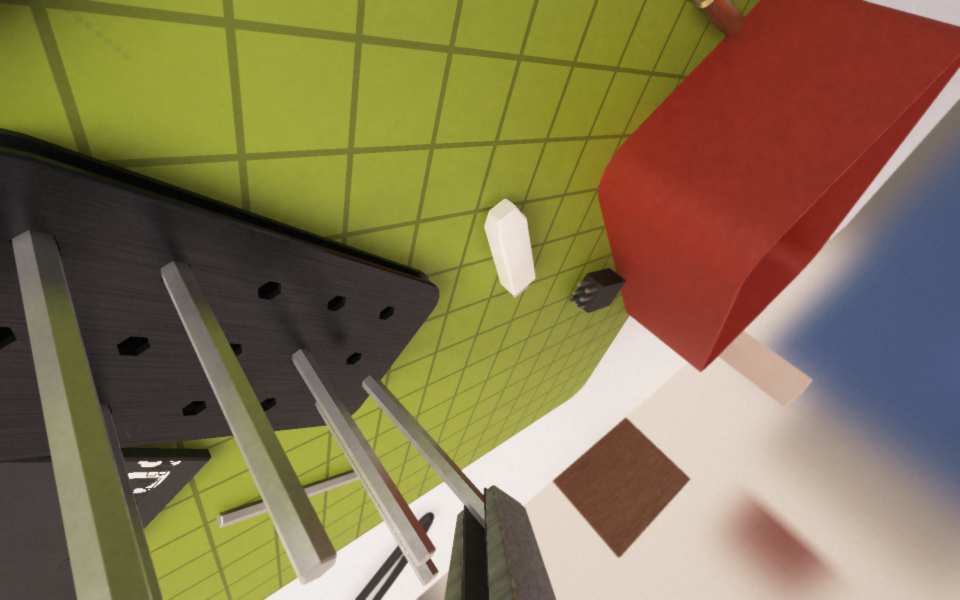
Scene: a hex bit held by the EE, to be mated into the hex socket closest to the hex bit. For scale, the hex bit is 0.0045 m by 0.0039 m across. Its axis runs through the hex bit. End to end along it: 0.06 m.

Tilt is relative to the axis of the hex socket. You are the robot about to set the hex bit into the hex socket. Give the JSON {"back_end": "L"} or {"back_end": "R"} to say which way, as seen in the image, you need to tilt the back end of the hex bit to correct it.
{"back_end": "L"}
